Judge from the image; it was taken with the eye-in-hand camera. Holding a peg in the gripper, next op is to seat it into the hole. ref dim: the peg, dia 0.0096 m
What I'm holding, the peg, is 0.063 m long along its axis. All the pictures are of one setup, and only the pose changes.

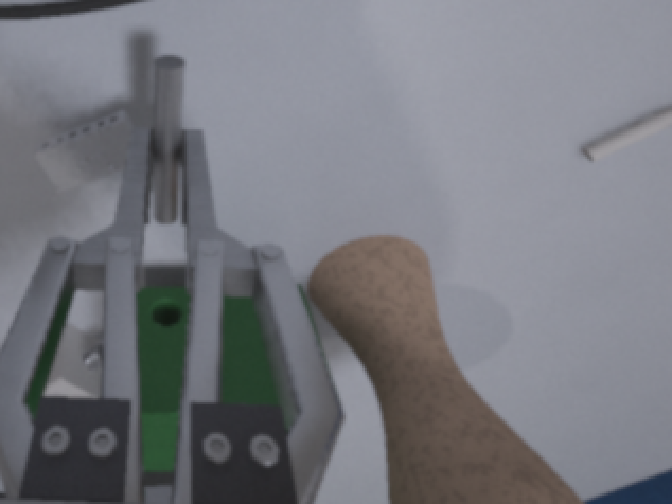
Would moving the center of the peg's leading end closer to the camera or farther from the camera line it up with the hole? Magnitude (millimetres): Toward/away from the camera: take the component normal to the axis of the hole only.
farther, 1.4 mm
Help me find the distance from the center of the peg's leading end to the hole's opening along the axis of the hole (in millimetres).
56.7 mm

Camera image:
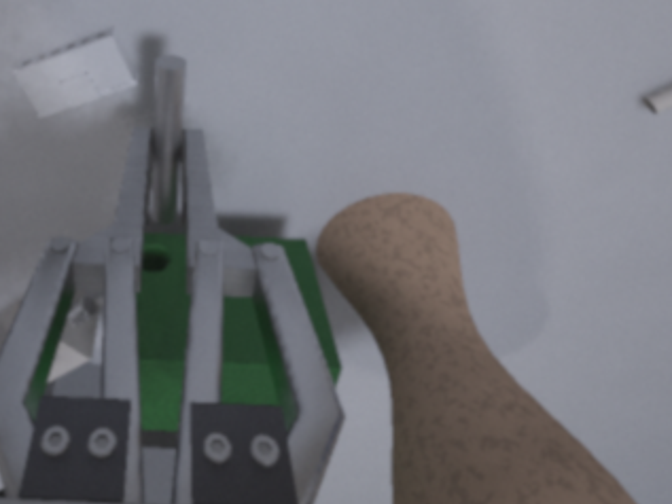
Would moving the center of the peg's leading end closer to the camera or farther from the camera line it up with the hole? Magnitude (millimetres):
closer, 1.5 mm
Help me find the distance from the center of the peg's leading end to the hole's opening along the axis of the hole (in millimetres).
20.9 mm

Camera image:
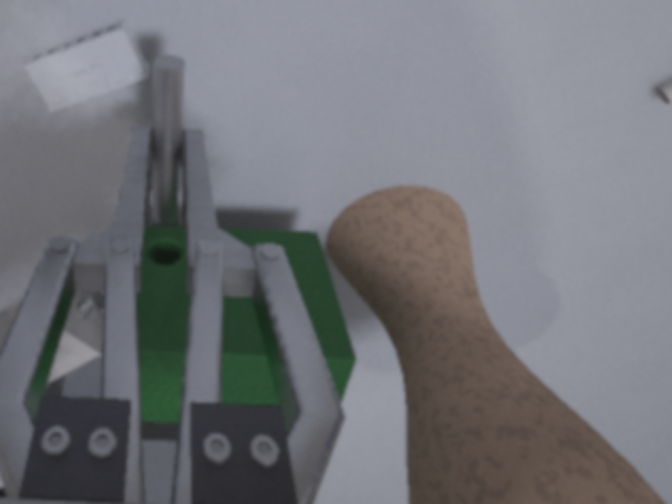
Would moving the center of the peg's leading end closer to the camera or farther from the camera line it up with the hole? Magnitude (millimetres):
0.0 mm
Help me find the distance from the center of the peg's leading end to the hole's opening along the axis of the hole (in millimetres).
18.6 mm

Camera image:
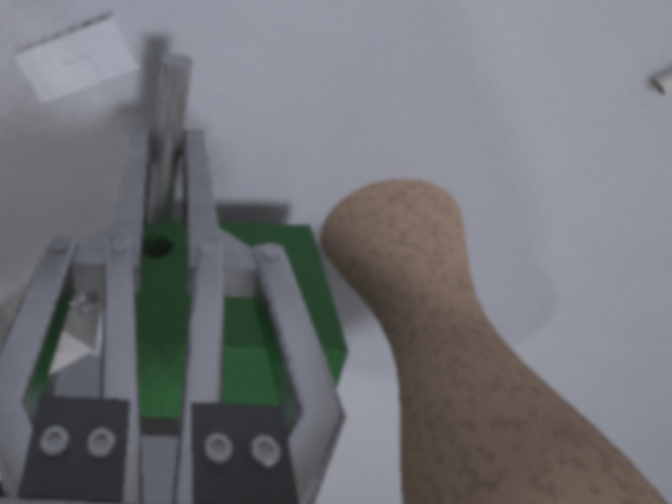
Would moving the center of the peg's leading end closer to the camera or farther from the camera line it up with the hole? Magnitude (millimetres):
farther, 1.2 mm
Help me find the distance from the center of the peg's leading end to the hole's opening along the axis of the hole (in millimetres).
15.1 mm

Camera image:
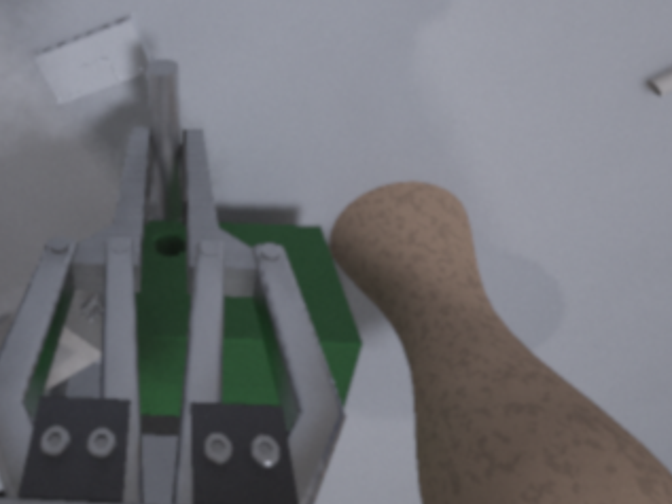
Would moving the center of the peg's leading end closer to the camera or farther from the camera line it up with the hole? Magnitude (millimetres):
farther, 1.6 mm
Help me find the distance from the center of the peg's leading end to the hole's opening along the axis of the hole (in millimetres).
17.0 mm

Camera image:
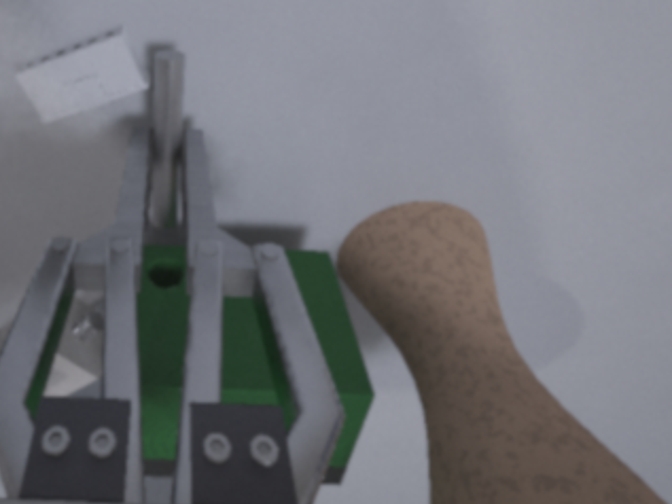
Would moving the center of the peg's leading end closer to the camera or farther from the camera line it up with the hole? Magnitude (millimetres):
closer, 9.8 mm
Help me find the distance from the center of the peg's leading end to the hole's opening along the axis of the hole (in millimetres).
15.9 mm

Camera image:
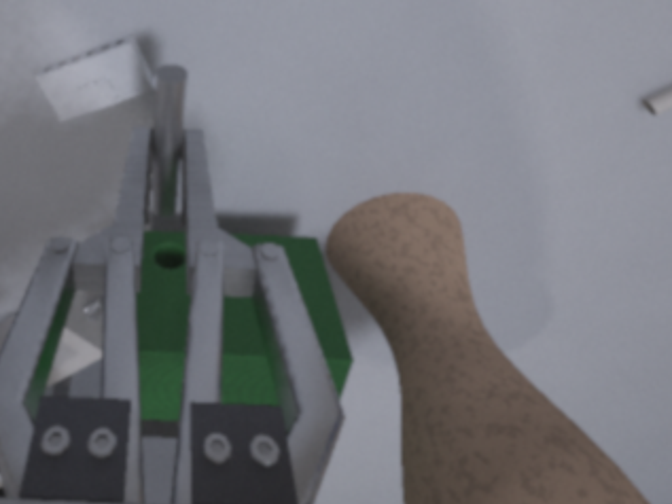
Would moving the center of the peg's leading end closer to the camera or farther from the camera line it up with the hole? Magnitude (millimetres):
0.0 mm
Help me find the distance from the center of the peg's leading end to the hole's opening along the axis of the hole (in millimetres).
25.8 mm

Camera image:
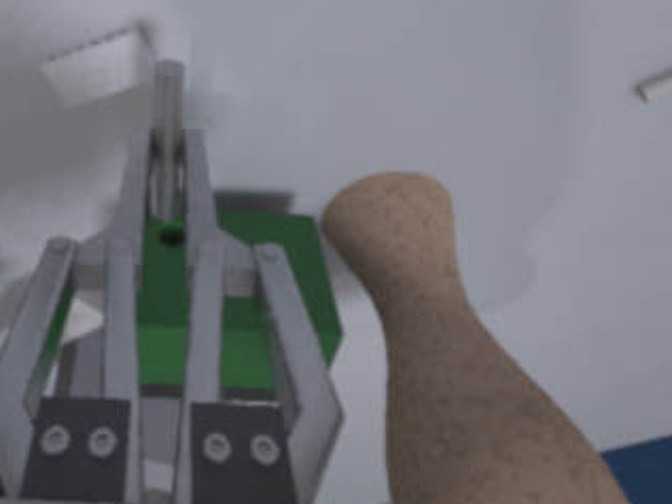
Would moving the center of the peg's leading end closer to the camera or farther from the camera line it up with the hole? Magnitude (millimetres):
farther, 11.7 mm
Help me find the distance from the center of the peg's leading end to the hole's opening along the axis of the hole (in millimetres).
27.0 mm
